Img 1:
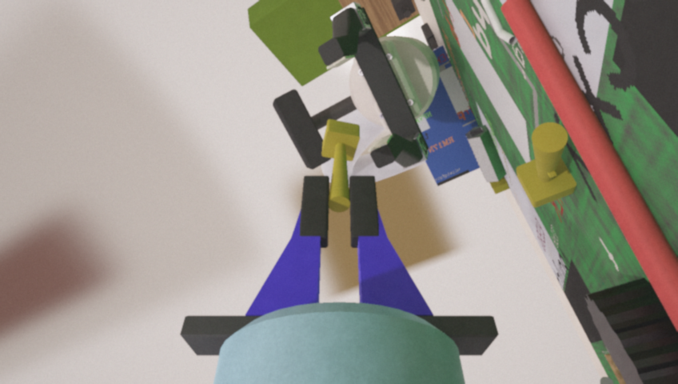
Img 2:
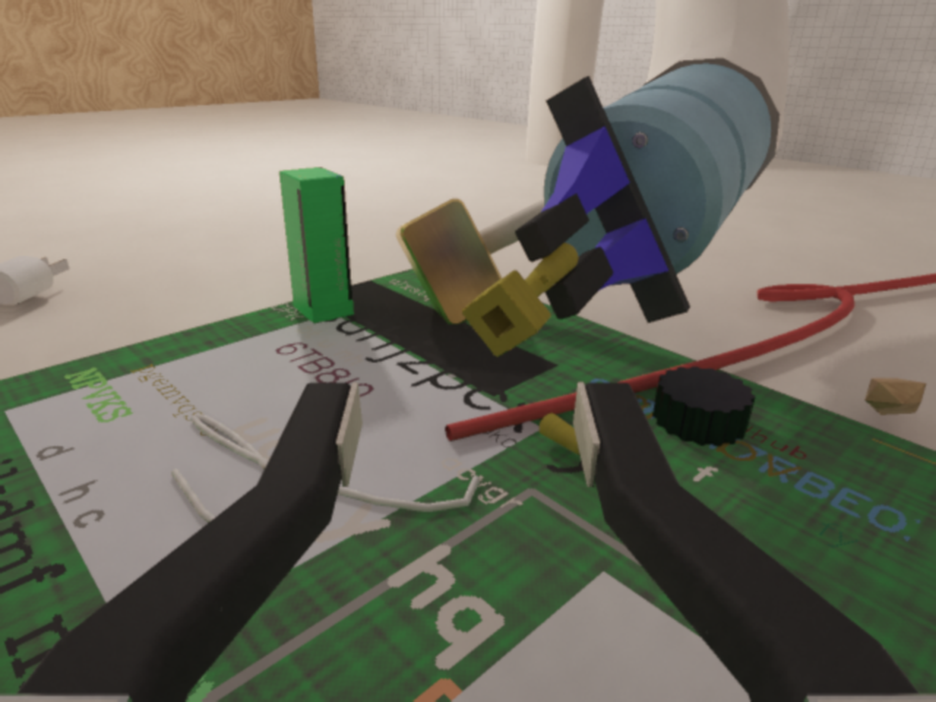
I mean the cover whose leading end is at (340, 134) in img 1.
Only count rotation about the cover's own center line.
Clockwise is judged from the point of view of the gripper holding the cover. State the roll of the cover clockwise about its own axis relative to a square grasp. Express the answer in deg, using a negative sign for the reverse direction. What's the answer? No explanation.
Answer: 12
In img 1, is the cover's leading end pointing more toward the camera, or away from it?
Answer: Away
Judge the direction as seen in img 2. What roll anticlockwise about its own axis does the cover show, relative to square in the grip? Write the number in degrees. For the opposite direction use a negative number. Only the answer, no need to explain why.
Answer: 12
